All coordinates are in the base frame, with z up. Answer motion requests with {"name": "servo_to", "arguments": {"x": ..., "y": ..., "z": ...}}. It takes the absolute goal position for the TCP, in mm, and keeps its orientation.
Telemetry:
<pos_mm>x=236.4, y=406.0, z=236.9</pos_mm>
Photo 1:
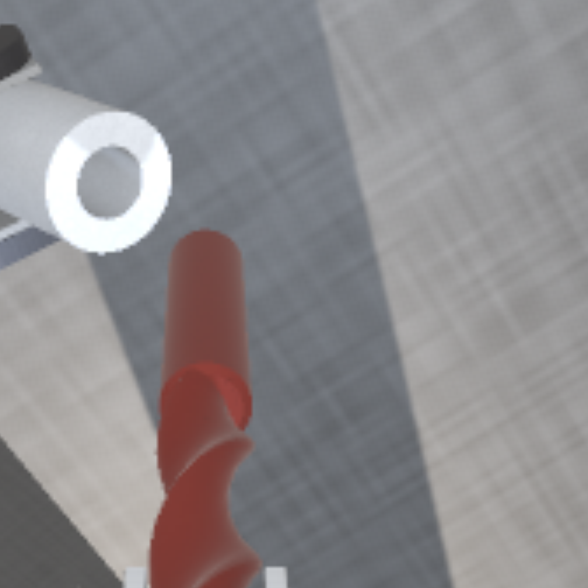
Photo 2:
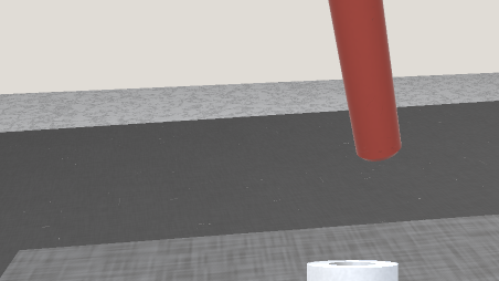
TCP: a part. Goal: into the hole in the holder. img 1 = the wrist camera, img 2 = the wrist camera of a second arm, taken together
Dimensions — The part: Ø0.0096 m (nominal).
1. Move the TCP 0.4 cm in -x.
{"name": "servo_to", "arguments": {"x": 232.4, "y": 406.0, "z": 236.9}}
